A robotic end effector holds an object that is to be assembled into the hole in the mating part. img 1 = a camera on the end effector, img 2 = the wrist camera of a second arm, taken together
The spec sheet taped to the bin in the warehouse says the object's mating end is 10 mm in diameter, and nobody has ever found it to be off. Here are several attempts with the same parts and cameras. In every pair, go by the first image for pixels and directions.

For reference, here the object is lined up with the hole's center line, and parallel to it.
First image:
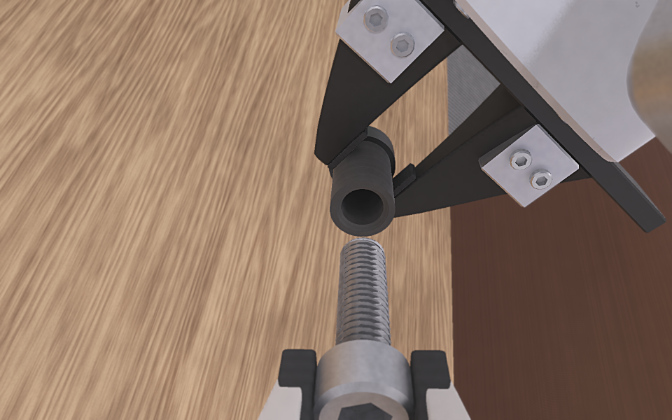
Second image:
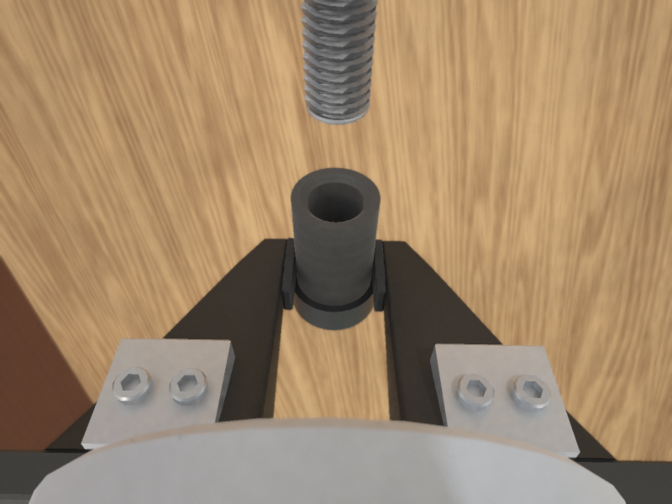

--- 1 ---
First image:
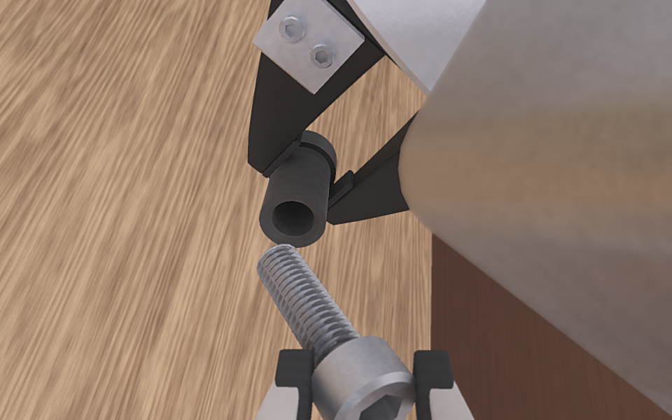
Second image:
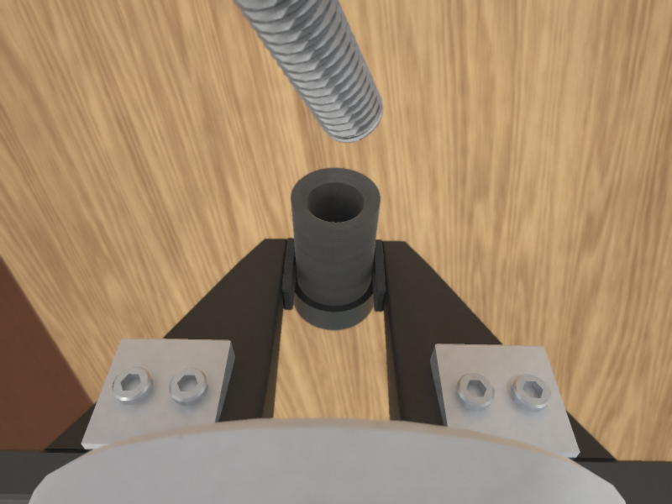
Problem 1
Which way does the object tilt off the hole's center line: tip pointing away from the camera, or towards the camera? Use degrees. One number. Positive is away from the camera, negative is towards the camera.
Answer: 7.9
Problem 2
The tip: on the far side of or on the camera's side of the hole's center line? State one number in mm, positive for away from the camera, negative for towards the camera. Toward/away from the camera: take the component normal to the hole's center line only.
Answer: -2
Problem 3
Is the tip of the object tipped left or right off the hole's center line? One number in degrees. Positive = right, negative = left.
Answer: -28.9
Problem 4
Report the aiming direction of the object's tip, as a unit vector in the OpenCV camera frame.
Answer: [-0.46, -0.49, 0.74]

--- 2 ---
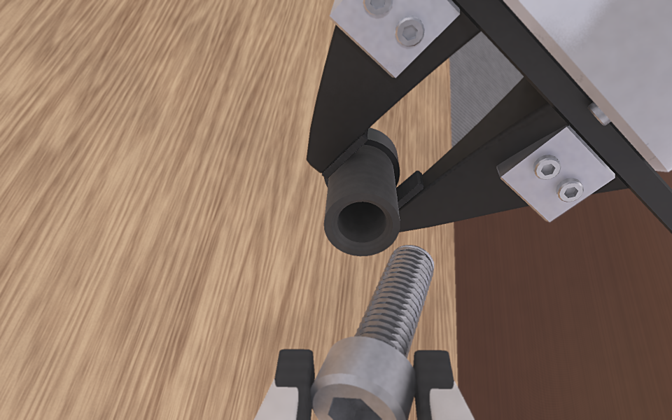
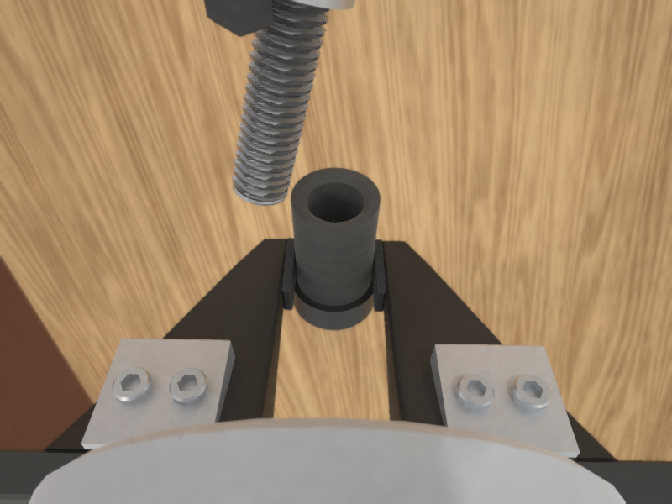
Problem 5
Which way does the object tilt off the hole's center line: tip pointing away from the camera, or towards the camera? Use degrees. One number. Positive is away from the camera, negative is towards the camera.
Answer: 3.8
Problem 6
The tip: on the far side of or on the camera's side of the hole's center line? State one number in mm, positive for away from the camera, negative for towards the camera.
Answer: 9
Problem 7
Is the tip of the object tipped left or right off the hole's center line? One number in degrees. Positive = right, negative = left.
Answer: 17.0
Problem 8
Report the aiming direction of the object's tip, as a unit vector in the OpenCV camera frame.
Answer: [0.34, -0.48, 0.81]

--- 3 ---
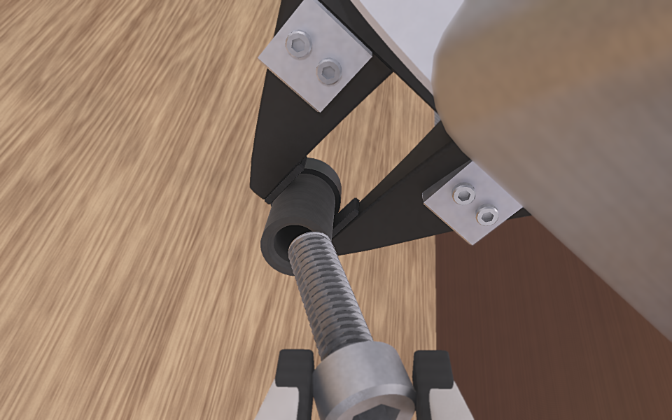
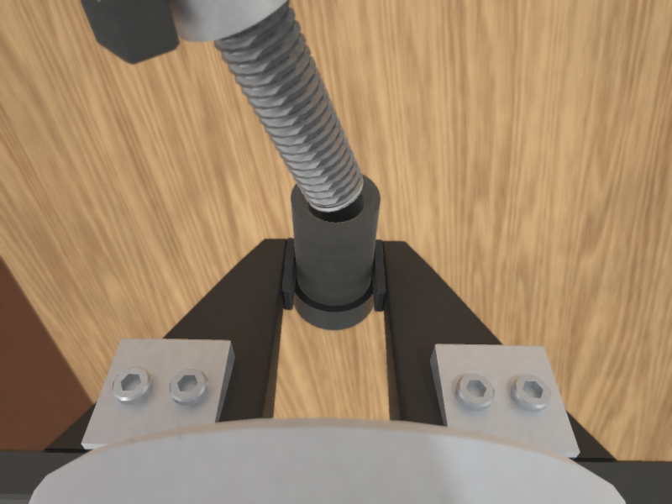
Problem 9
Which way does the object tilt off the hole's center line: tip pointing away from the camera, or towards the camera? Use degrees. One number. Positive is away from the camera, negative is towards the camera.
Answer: -5.4
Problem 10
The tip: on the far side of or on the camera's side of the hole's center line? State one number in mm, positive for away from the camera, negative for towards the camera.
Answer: -5
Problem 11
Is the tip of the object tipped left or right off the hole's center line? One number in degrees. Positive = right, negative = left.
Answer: -19.8
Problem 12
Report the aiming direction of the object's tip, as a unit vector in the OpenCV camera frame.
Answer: [-0.28, -0.58, 0.77]
